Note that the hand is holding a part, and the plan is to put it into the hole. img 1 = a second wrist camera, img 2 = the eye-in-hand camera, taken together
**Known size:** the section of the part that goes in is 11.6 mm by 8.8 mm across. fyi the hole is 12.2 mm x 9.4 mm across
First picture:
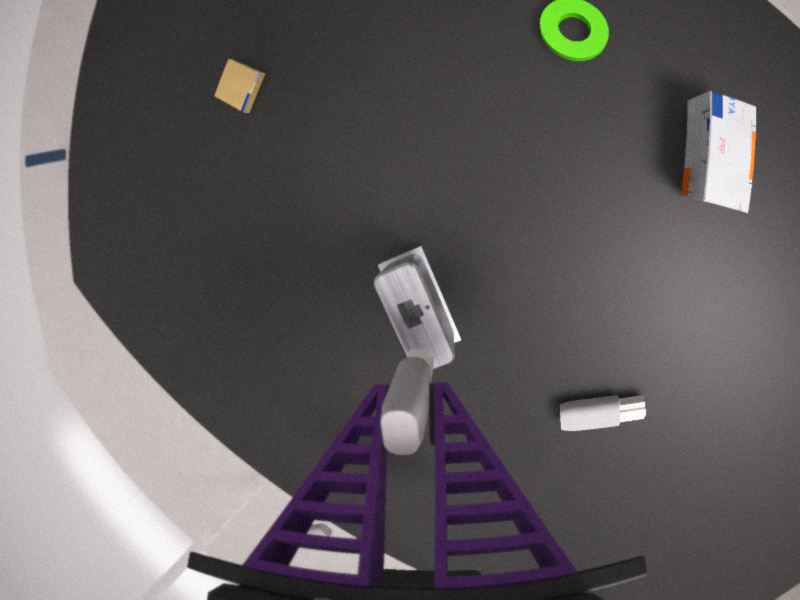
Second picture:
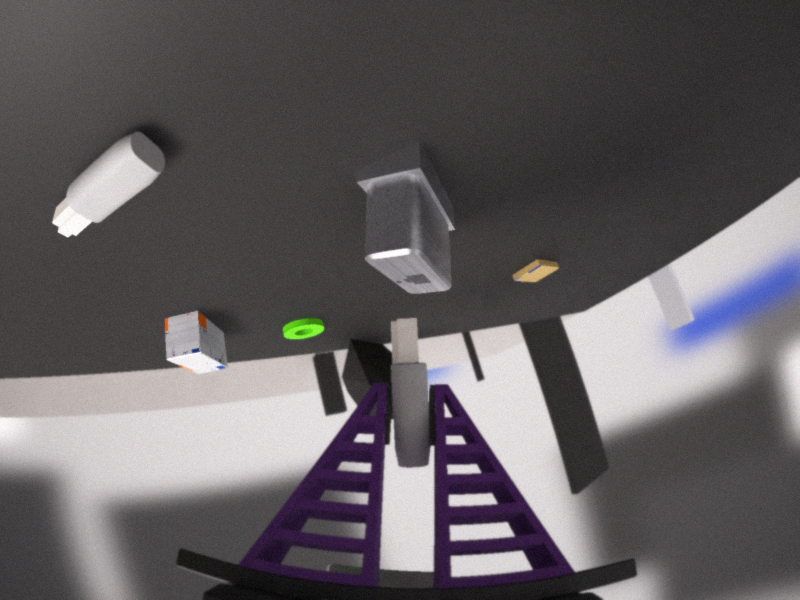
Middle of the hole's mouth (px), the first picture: [409, 314]
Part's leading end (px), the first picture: [419, 362]
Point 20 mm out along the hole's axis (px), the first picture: [404, 329]
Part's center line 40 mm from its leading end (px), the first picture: [404, 416]
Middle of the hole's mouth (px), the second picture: [419, 279]
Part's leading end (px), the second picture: [407, 321]
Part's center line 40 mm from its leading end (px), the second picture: [412, 437]
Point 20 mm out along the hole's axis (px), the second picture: [420, 328]
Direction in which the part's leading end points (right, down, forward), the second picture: [-0.04, -0.97, 0.25]
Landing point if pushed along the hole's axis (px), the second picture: [406, 267]
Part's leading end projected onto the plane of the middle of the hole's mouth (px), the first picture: [422, 344]

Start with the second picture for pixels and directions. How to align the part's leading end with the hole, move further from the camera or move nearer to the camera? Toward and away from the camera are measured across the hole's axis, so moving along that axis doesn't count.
Further

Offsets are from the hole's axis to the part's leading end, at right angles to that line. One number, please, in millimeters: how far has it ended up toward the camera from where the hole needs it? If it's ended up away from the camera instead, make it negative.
+14.3 mm

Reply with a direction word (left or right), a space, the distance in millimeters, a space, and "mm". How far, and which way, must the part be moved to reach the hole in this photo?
right 4.7 mm

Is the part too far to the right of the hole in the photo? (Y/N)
N

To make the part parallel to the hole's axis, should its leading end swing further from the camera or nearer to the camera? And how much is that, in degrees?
0°

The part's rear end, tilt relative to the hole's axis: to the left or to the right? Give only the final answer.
Right

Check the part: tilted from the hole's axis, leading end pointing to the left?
Yes

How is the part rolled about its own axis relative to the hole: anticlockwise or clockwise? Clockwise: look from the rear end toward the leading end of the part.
Clockwise
